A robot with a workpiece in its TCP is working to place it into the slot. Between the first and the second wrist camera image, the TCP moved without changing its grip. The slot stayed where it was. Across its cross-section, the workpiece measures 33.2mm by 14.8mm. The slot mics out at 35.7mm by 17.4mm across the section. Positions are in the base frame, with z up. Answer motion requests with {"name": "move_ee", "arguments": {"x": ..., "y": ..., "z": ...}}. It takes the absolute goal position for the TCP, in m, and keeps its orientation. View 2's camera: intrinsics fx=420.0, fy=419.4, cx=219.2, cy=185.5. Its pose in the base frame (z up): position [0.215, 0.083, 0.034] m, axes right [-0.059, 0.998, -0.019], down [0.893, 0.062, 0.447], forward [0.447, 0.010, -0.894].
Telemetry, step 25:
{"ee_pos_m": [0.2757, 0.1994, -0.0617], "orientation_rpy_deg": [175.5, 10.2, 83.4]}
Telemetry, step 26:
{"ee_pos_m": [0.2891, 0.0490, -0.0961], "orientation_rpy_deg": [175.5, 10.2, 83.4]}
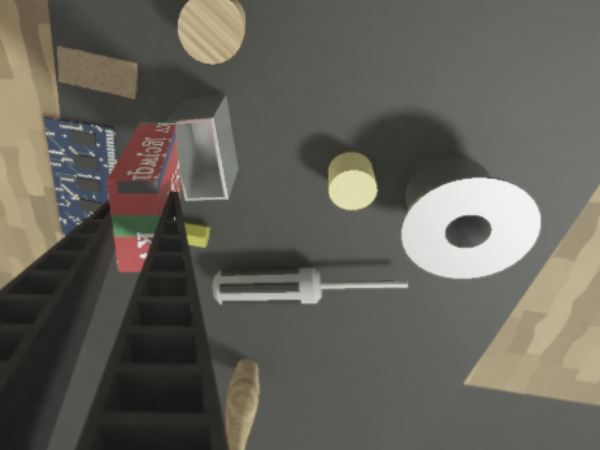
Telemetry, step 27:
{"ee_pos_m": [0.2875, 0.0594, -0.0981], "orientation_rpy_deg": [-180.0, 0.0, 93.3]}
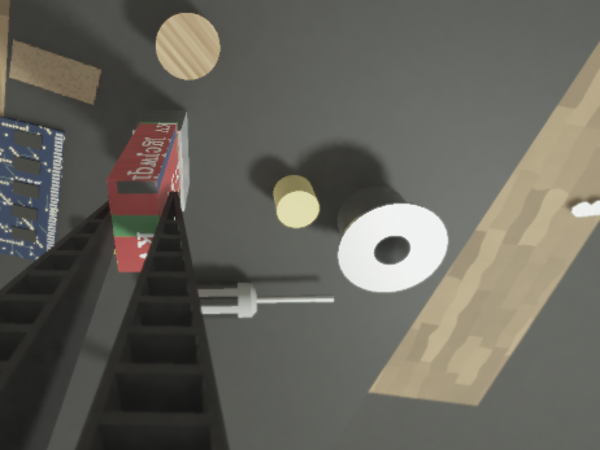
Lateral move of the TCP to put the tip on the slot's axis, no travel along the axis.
{"name": "move_ee", "arguments": {"x": 0.2938, "y": 0.0585, "z": -0.0981}}

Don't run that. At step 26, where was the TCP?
[0.2891, 0.0490, -0.0961]

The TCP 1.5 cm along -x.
{"name": "move_ee", "arguments": {"x": 0.2725, "y": 0.0594, "z": -0.0981}}
